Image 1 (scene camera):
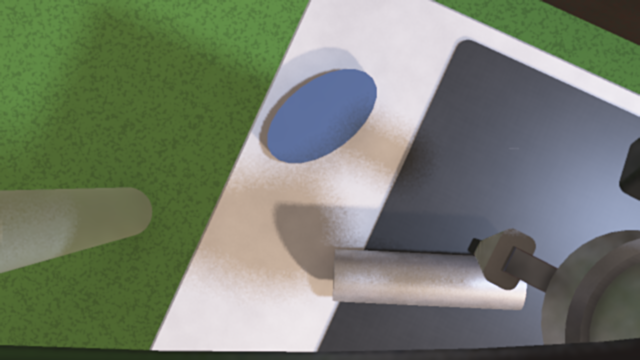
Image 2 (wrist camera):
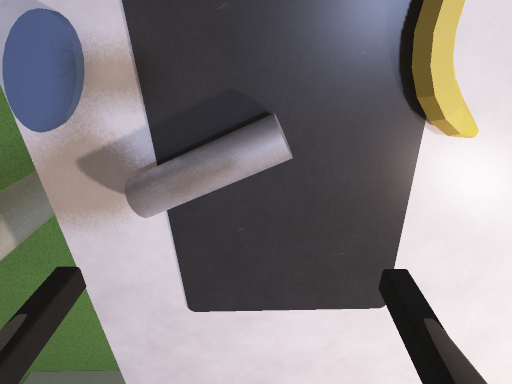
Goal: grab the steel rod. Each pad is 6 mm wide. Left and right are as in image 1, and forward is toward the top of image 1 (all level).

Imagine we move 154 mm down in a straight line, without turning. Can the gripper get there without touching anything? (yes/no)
yes
